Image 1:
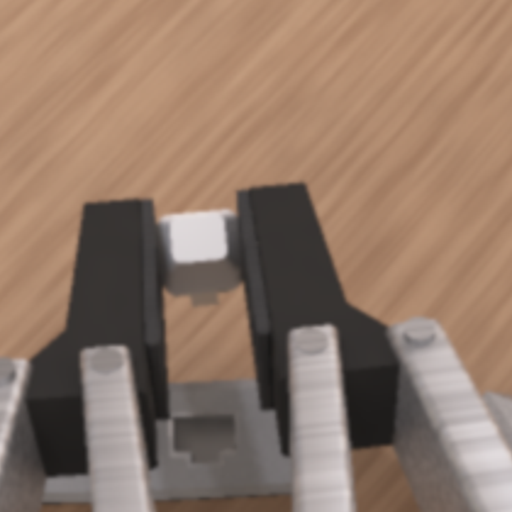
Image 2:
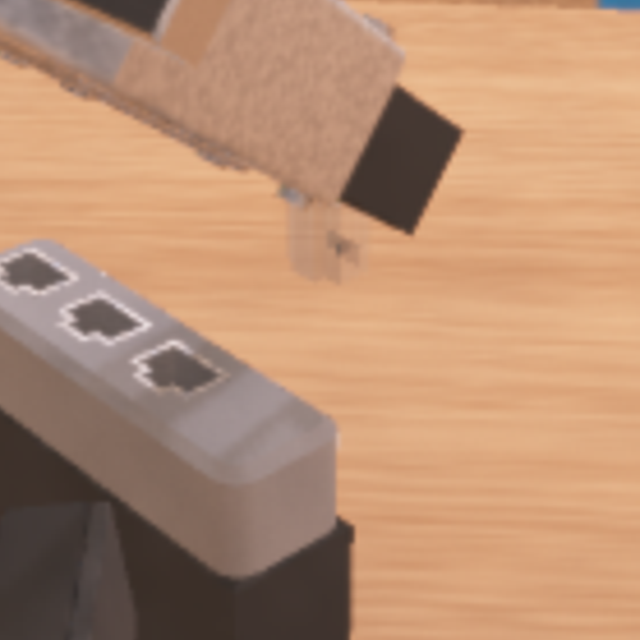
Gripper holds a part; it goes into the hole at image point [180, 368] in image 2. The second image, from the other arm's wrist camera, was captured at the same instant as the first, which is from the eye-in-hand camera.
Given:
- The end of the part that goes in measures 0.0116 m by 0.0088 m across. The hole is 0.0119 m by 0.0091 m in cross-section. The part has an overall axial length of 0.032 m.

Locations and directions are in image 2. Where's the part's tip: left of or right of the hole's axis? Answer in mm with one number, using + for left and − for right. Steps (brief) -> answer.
Leading end at (328, 266), hole at (180, 368)
Gap along the axis ≈ 7.4 mm
Pushed straight in, it lands at (327, 305)
Its miss has a component of 148.2 px right
Scale that way ≈ 6.39 px/mm
Offset = 148.2 / 6.39 = 23.2 mm
Answer: -23.2
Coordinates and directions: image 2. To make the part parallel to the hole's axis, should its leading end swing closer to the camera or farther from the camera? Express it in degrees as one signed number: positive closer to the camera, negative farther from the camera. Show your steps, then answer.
Leading end at (328, 266)
10 mm back along its center line: (329, 210)
If it were straight, that would be at (328, 210)
The difference has a component of 0.0 px farther from the camera
At about 3.08 px/mm, that's 0.0 / 3.08 = 0.0 mm
Its rear end leans asin(0.0 / 10) = 0° that way
Answer: 0
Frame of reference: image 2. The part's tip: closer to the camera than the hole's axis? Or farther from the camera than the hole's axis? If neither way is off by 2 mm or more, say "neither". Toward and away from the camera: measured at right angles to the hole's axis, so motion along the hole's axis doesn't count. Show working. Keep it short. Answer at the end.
Leading end at (328, 266), hole at (180, 368)
Gap along the axis ≈ 7.4 mm
Pushed straight in, it lands at (327, 305)
Its miss has a component of 60.7 px farther from the camera
Scale that way ≈ 3.43 px/mm
Offset = 60.7 / 3.43 = 17.7 mm
Answer: farther
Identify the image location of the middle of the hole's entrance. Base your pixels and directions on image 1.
(204, 433)
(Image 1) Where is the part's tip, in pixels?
(203, 277)
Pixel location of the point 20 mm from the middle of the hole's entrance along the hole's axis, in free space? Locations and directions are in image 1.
(201, 427)
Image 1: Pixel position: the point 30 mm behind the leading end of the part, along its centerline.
(198, 241)
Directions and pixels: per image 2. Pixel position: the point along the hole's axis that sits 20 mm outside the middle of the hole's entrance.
(174, 253)
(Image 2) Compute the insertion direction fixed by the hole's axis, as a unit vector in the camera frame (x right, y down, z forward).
[-0.02, 0.81, 0.59]
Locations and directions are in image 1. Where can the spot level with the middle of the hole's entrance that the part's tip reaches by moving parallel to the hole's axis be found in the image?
(203, 284)
